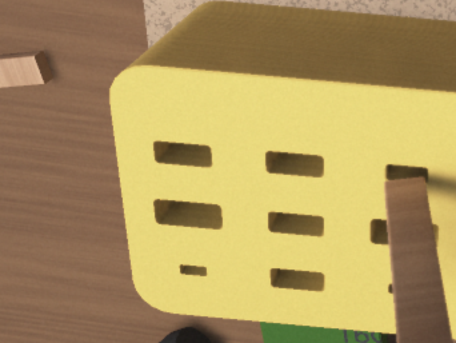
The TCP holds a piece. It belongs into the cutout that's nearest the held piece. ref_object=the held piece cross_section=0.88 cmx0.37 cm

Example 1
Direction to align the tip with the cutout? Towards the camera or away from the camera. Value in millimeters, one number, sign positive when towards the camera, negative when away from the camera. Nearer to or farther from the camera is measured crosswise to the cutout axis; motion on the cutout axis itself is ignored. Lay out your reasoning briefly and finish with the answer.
Tip at (404, 185), cutout at (406, 174)
Gap along the axis ≈ 2.8 mm
Pushed straight in, it lands at (406, 177)
Its miss has a component of 3.4 px away from the camera
Scale that way ≈ 3.75 px/mm
Offset = 3.4 / 3.75 = 0.9 mm
Answer: 0.9

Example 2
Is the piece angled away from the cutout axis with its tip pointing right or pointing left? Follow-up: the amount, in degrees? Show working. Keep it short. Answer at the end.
Tip at (404, 185)
30 mm back along its center line: (418, 296)
If it were straight, that would be at (377, 295)
The difference has a component of 40.6 px right
At about 5.67 px/mm, that's 40.6 / 5.67 = 7.2 mm
Its rear end leans asin(7.2 / 30) = 14° that way, so its tip points left
Answer: Left, 14°

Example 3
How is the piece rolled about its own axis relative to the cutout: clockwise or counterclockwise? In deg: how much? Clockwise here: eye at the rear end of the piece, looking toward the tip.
Counterclockwise, 3°
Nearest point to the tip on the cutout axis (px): (404, 182)
